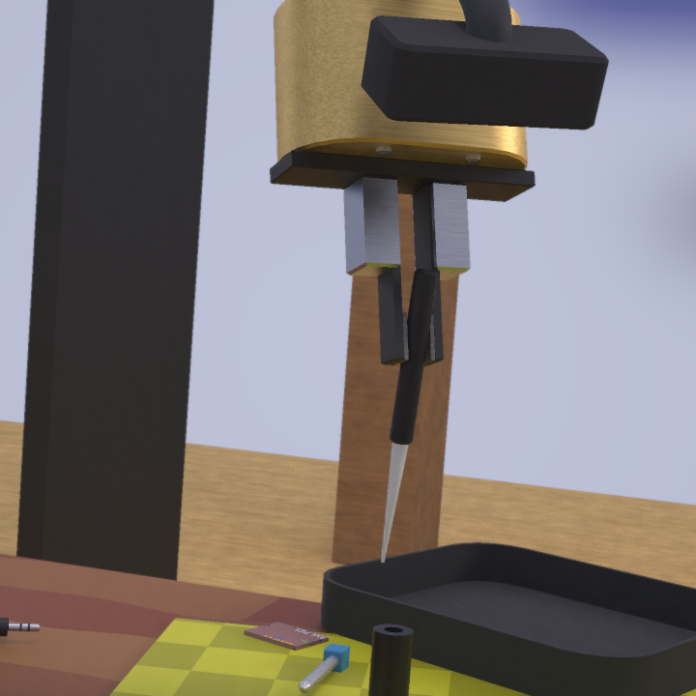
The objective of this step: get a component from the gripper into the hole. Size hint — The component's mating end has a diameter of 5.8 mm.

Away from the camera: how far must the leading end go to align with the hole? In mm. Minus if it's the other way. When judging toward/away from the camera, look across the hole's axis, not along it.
-8.1

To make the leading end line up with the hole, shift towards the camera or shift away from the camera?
Towards

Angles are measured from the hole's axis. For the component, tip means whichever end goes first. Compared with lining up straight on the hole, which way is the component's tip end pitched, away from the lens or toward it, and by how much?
Away from the lens, 5°

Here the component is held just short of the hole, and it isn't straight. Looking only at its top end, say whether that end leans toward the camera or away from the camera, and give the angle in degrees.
Toward the camera, 5°

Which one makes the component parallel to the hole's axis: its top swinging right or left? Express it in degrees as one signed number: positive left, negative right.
4

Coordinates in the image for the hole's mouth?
(393, 629)

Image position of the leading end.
(382, 562)

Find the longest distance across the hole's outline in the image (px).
19

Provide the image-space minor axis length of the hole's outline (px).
5

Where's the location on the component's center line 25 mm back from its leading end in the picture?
(392, 494)

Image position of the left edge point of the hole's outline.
(383, 629)

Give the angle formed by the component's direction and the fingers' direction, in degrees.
21

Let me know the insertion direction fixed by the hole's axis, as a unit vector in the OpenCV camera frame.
[-0.07, 0.99, 0.08]

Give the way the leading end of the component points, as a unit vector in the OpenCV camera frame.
[-0.14, 0.98, 0.17]

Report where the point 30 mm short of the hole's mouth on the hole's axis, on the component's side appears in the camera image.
(399, 546)

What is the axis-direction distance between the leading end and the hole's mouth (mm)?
22.0

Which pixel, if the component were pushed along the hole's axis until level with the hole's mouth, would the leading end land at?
(377, 622)

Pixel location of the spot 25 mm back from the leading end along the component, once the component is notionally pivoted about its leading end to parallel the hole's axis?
(387, 492)
